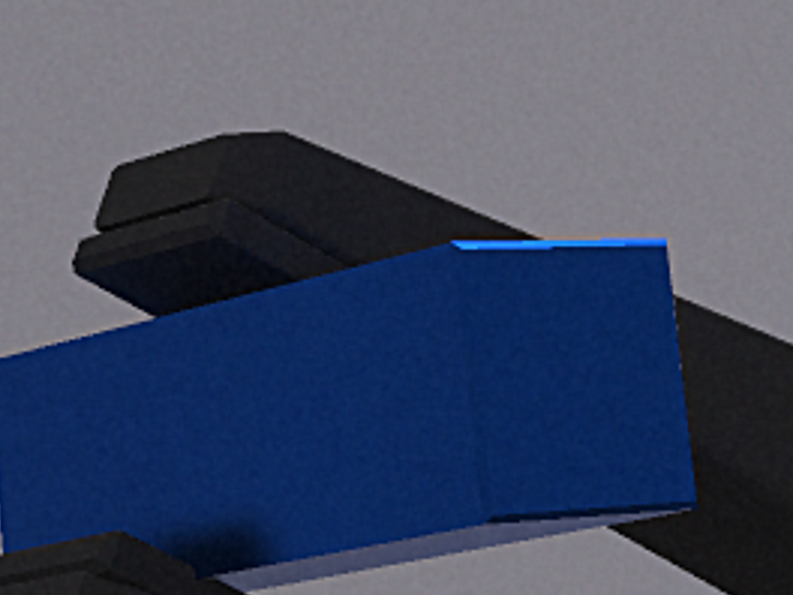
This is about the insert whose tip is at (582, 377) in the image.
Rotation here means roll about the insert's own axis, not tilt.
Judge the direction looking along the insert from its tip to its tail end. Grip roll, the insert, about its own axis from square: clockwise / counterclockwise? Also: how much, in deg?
counterclockwise, 27°
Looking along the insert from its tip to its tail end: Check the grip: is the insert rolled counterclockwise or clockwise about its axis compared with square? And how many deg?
counterclockwise, 27°
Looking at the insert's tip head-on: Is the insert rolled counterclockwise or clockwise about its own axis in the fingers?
counterclockwise
